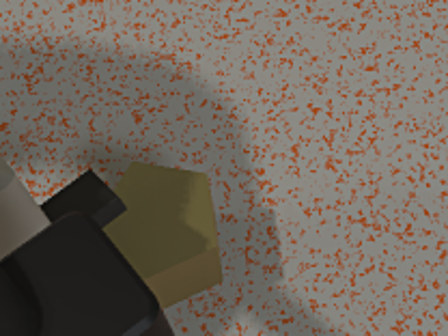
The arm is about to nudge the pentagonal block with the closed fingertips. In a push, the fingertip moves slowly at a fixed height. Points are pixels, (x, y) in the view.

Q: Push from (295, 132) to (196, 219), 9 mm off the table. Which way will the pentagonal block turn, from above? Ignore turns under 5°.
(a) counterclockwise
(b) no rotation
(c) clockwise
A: b
